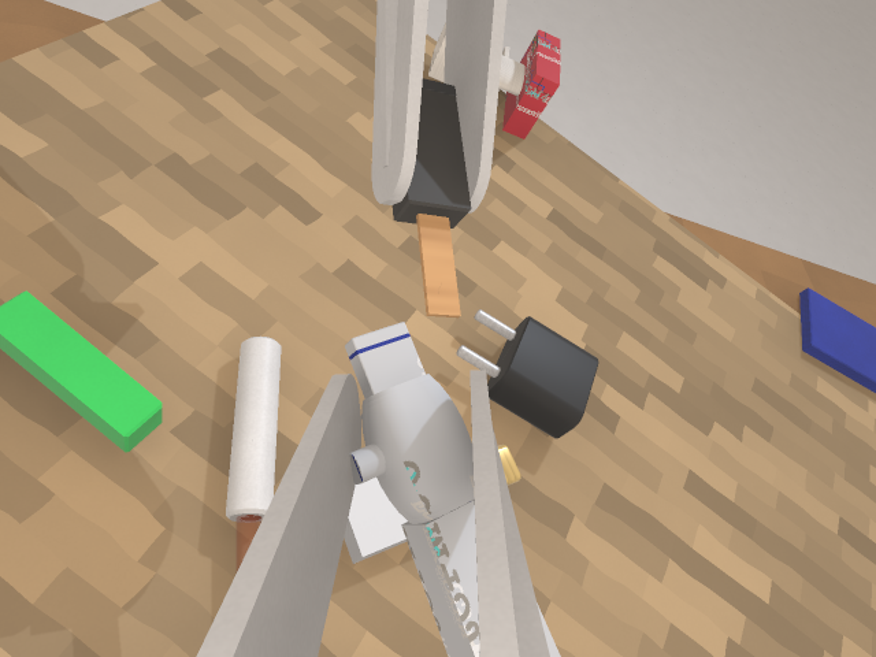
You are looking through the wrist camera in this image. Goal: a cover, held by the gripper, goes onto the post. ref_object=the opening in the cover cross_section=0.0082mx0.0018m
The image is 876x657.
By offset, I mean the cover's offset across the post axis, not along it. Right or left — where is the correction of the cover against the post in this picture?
Right
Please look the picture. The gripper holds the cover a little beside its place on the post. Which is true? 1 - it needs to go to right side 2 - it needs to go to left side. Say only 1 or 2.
1
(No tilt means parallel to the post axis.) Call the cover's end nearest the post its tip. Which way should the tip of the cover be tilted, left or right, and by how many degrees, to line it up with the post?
Right, 17 degrees
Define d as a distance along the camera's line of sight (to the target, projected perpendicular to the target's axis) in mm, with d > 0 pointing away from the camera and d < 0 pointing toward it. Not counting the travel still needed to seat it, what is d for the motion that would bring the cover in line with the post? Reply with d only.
9.0
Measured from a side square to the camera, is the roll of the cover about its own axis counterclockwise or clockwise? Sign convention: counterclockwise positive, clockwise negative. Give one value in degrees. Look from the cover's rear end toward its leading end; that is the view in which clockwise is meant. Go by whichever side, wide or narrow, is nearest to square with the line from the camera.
-23
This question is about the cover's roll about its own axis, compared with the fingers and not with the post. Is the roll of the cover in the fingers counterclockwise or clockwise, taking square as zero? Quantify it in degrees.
29° clockwise
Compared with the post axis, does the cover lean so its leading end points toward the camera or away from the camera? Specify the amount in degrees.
11° toward
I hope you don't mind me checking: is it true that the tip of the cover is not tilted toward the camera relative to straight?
No
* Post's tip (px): (443, 315)
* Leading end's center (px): (374, 333)
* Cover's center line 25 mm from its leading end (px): (421, 451)
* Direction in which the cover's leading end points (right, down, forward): [-0.38, -0.92, 0.12]
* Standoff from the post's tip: 5.5 mm
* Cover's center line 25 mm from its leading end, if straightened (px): (383, 459)
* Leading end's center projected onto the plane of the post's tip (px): (372, 307)
